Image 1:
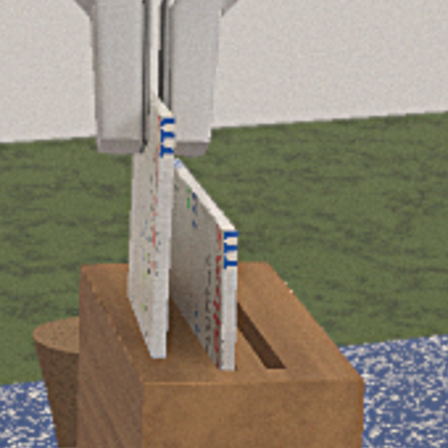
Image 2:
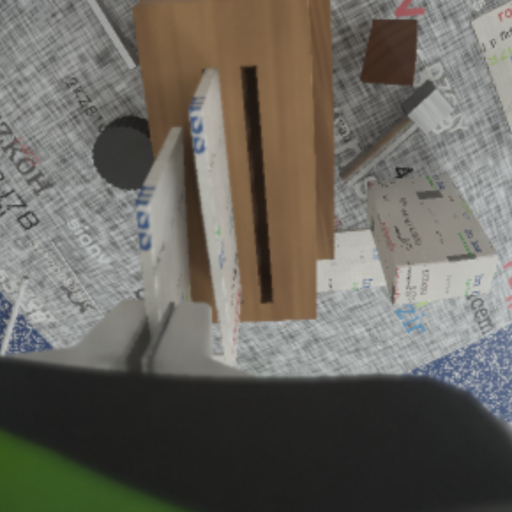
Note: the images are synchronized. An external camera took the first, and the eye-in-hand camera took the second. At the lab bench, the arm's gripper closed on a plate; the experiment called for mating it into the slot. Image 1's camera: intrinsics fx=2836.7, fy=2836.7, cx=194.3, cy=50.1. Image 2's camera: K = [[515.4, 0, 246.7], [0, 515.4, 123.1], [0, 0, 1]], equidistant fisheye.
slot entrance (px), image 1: [242, 321]
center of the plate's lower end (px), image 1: [145, 325]
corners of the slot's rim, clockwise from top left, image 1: [203, 279], [221, 279], [286, 368], [266, 369]
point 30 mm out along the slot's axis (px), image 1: [246, 166]
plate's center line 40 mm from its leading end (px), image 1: [154, 109]
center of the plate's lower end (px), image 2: [183, 250]
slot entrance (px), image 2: [258, 199]
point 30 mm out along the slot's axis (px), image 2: [255, 273]
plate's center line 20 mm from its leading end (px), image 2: [173, 294]
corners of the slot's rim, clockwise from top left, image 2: [240, 66], [256, 65], [273, 302], [260, 303]
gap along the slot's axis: 2.9 mm
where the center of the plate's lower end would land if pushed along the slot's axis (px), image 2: [185, 244]
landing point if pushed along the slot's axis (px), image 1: [144, 340]

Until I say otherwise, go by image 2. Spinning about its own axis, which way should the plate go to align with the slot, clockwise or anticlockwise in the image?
It should go anticlockwise.

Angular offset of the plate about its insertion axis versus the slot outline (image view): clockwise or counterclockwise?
clockwise

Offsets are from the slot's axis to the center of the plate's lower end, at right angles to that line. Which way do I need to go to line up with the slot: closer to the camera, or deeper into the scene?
Closer to the camera.

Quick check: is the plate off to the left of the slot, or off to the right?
It's off to the left.

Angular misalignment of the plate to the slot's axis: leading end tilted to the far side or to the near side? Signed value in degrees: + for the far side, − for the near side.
5

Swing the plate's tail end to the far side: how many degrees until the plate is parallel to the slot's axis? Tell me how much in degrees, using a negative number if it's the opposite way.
5

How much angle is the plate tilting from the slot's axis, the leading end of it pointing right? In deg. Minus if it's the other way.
-1

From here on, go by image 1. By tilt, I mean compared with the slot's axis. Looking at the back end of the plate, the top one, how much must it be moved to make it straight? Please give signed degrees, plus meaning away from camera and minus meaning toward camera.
-5°
